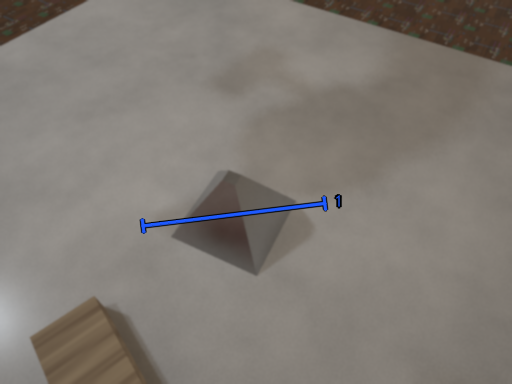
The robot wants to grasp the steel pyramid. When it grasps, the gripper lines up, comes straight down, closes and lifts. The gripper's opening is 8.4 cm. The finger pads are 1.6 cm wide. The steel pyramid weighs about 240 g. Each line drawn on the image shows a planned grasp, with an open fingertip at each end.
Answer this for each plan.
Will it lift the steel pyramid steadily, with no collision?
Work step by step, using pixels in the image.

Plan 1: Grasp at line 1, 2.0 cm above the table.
Open fingertips: (143, 225) and (324, 203)
Way in: clear.
The fingers overlap it by 1.3 cm from their tips.
They meet a corner or a slope.
That's too steep for friction to hold.
Answer: No
